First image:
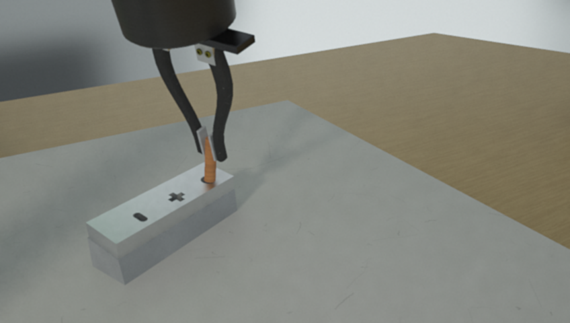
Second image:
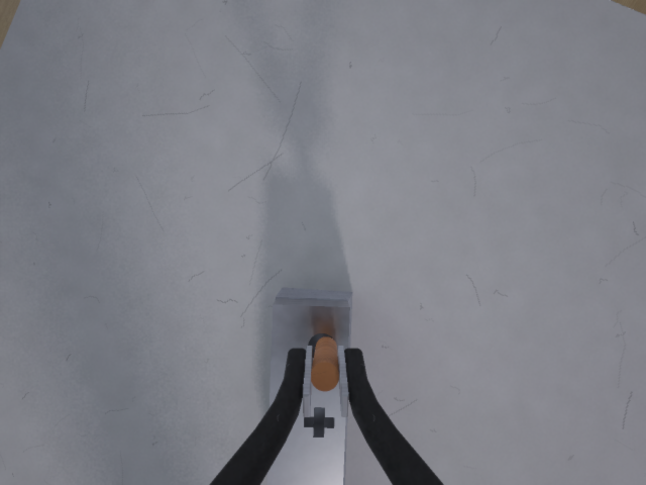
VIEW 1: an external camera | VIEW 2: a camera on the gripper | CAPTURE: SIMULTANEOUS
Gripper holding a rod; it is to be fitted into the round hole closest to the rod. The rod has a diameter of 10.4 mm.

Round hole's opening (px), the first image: (208, 179)
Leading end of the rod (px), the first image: (210, 179)
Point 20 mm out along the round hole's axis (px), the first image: (207, 160)
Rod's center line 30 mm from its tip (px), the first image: (211, 149)
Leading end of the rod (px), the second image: (326, 347)
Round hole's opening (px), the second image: (321, 347)
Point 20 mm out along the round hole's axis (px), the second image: (321, 363)
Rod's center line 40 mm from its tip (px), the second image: (324, 376)
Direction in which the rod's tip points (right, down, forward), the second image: [0.03, 0.06, 1.00]
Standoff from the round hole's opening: 0.6 mm
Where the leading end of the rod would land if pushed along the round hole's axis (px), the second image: (326, 347)
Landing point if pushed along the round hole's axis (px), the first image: (210, 180)
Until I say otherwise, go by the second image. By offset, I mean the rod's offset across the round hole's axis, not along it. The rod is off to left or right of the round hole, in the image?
Right
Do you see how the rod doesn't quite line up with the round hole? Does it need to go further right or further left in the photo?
It needs to go further left.
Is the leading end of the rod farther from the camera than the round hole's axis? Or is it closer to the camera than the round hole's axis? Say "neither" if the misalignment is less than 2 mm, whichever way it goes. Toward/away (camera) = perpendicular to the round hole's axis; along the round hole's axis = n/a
neither
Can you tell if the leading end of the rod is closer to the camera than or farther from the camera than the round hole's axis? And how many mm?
0.0 mm
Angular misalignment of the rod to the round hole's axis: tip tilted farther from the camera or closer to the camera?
Farther
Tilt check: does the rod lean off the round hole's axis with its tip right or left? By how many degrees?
Right, 1°
